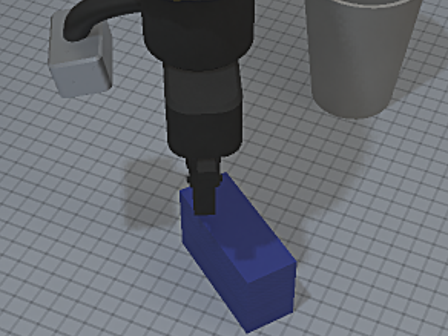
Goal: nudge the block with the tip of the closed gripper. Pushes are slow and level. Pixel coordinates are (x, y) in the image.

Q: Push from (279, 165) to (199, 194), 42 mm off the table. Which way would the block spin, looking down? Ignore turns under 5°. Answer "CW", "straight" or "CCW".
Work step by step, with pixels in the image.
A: In the image, it goes mostly left.
The center of mass is at (236, 251). Projected to the push's height, it's at (236, 234).
The push's line passes above the center of mass.
Pushing left, above the center of mass, turns it counterclockwise.
Answer: CCW
